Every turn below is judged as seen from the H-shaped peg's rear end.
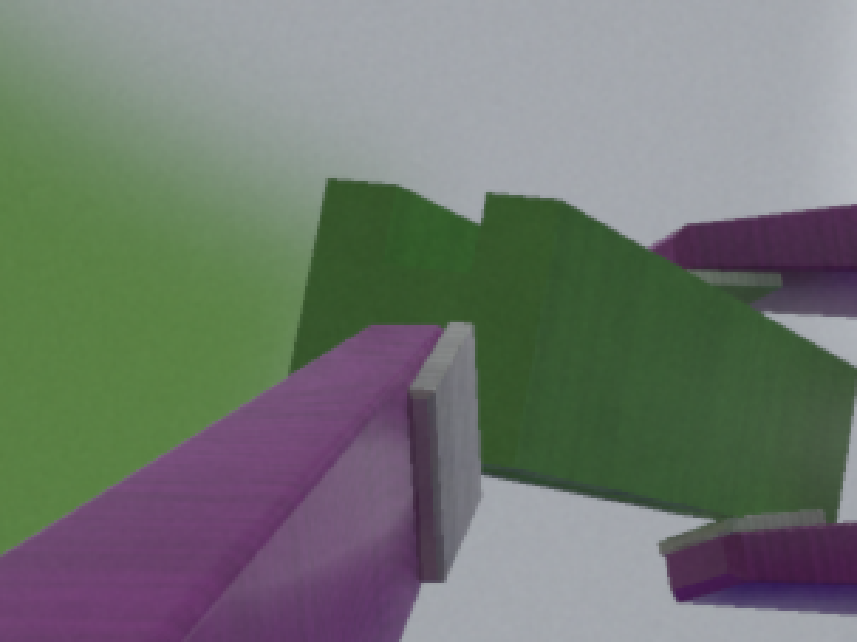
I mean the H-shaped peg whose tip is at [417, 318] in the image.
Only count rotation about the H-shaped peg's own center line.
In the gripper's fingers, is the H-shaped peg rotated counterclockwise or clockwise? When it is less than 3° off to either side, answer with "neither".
Counterclockwise
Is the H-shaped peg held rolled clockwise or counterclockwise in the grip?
Counterclockwise
